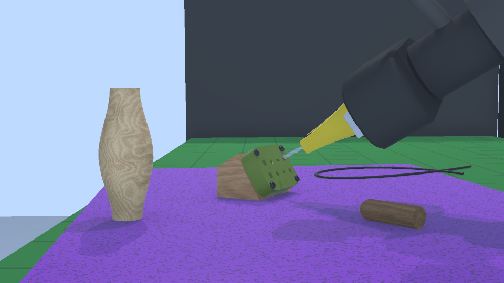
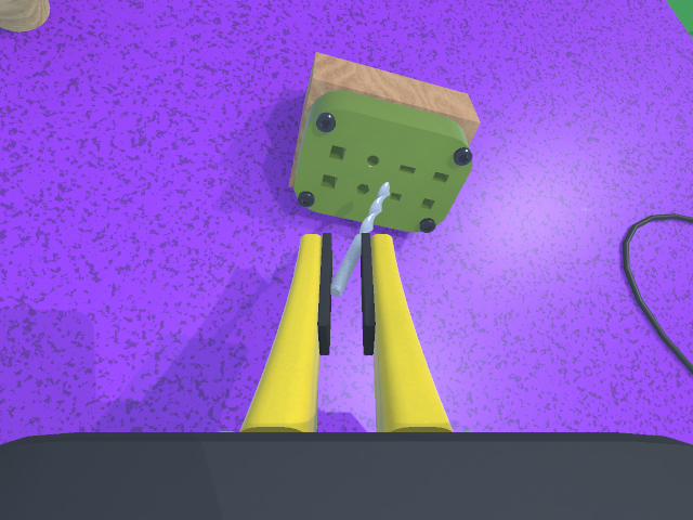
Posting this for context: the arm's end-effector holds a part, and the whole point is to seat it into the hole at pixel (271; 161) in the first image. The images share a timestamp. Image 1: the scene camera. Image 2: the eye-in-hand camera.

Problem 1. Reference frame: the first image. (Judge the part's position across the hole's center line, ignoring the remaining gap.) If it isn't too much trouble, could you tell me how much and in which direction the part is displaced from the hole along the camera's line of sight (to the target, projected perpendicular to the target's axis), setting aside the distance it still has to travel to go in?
5 mm away from the camera
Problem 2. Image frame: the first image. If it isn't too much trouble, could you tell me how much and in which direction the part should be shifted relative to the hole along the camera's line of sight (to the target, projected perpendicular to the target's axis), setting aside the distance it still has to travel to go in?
5 mm toward the camera
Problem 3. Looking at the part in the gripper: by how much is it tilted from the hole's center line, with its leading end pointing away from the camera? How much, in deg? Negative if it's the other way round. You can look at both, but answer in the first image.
19
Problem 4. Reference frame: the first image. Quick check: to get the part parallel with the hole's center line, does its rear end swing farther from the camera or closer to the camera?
Farther
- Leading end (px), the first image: (283, 157)
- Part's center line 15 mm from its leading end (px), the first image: (294, 151)
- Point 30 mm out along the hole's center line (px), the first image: (297, 145)
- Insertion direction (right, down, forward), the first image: [-0.75, 0.47, 0.47]
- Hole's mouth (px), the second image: (372, 161)
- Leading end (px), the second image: (387, 186)
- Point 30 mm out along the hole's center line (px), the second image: (377, 216)
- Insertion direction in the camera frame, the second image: [0.00, -0.70, 0.72]
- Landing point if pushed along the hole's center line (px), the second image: (385, 169)
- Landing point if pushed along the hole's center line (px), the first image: (274, 162)
